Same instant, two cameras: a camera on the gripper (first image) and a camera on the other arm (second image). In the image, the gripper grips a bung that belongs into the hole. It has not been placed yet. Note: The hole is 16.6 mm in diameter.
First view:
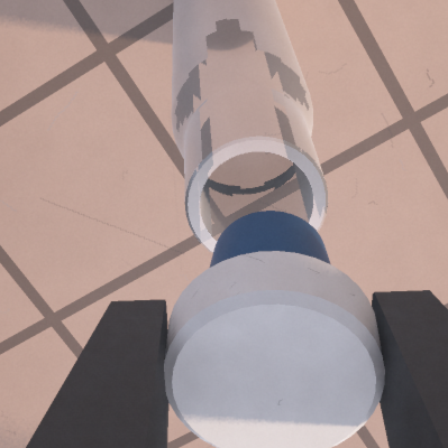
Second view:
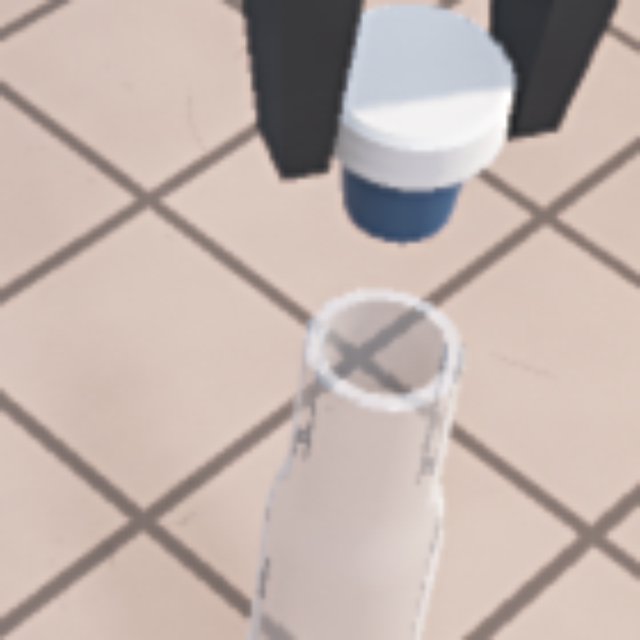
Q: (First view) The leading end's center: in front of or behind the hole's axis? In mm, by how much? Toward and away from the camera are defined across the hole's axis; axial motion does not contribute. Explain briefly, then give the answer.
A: The first view: leading end at [269, 259], hole at [256, 204]
The second view: leading end at [398, 199], hole at [384, 346]
Let g be the gap along the axis, d the offset away from the first view's camera, and s the offset to the right in the first view
s ≈ 0.5 mm
In the first view it looks 6.9 mm out along the axis: 0.43 g + 0.9 d = 6.9
In the second view it looks 18.1 mm out along the axis: 0.67 g - 0.61 d + 0.42 s = 18.1
Solving: g = 23.5 mm, d = -3.5 mm
Answer: in front, 3.5 mm
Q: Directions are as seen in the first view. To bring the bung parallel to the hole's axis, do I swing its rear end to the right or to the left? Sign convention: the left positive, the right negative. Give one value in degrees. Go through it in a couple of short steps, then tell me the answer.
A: Leading end at [269, 259]
20 mm back along its center line: [272, 362]
If it were straight, that would be at [285, 348]
The difference has a component of 15.0 px to the left
At about 9.52 px/mm, that's 15.0 / 9.52 = 1.6 mm
Its rear end leans asin(1.6 / 20) = 5° that way, so its leading end points to the right
Answer: -5
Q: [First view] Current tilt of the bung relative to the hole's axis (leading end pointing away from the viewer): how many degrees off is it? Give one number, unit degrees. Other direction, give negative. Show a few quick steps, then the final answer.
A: If it were straight, the bung would be seen about 28° from end-on
It's seen about 33° from end-on
Its rear end leans 33 - 28 = 5° away from the viewer, so its leading end points toward the viewer
Answer: -5
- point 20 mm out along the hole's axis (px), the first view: [267, 270]
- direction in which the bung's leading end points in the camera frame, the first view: [0.06, -0.54, 0.84]
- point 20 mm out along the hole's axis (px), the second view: [404, 239]
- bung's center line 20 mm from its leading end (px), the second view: [413, 91]
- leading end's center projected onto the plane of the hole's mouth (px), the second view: [375, 326]
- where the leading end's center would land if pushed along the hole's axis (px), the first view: [256, 182]
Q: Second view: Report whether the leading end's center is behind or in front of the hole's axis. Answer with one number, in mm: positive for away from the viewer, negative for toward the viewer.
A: 3.1
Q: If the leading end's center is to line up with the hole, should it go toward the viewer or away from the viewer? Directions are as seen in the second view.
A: toward
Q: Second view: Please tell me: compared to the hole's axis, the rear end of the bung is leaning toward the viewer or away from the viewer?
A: toward
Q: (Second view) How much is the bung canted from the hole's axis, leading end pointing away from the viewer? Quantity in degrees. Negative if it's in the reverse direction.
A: 6
